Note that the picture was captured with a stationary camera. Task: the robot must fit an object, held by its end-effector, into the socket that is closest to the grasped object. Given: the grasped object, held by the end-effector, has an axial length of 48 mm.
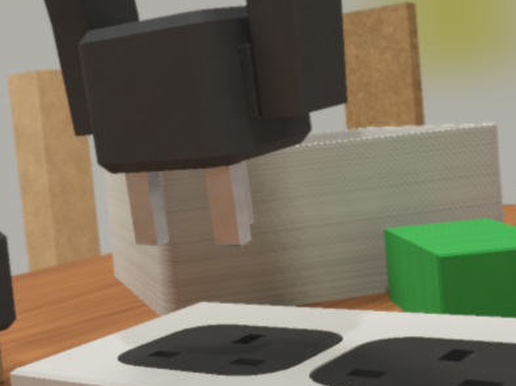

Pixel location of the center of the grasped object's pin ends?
x=217, y=234
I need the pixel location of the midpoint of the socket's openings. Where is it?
x=229, y=347
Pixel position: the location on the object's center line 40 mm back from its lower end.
x=191, y=52
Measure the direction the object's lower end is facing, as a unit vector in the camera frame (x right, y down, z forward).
[0.15, 0.98, 0.14]
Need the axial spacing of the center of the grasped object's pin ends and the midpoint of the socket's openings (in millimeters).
26 mm
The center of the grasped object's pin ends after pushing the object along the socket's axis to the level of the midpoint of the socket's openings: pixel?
x=228, y=347
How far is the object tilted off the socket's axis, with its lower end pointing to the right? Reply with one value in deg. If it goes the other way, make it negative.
2.7
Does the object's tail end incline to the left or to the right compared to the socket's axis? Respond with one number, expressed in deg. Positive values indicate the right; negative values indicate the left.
-2.7
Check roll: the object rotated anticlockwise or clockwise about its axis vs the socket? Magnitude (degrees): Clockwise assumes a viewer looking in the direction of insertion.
clockwise, 1.7°
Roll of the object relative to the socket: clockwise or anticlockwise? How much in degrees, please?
clockwise, 1.7°
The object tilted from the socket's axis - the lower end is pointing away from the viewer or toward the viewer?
away
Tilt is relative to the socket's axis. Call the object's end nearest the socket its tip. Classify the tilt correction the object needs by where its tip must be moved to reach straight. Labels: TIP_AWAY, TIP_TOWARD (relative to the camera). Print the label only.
TIP_TOWARD
